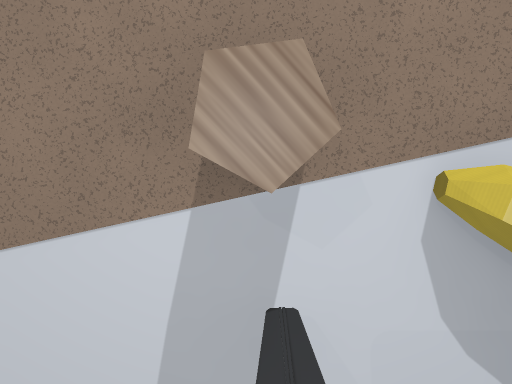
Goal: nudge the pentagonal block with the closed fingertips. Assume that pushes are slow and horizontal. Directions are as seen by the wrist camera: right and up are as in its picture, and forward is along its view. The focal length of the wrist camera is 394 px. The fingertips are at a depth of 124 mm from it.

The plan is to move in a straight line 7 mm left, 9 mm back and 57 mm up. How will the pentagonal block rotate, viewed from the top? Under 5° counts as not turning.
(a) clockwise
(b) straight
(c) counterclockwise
b

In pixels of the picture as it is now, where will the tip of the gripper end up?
[259, 125]
